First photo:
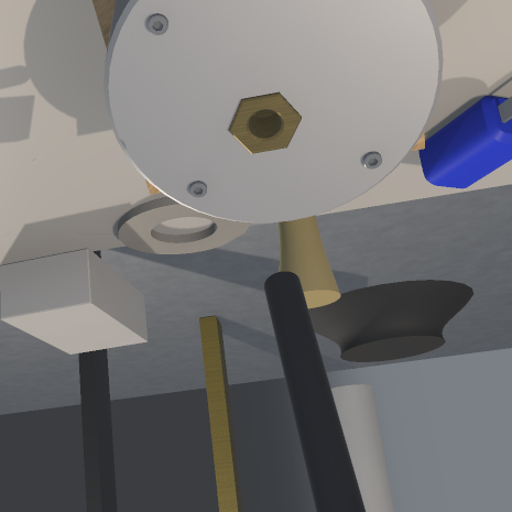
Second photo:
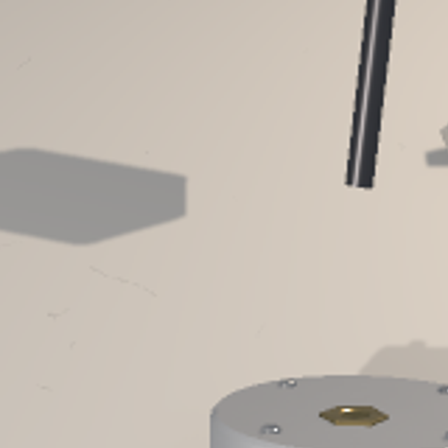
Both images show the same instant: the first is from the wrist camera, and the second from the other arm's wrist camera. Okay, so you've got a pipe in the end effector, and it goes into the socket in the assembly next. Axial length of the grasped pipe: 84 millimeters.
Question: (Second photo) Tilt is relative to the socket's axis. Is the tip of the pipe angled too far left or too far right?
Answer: Too far left

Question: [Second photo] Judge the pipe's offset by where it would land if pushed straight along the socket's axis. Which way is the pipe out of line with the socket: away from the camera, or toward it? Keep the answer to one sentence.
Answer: It is out of line away from the camera.

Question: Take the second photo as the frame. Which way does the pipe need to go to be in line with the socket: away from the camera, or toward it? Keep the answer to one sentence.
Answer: It needs to go toward the camera.

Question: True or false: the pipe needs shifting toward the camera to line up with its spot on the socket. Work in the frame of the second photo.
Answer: True
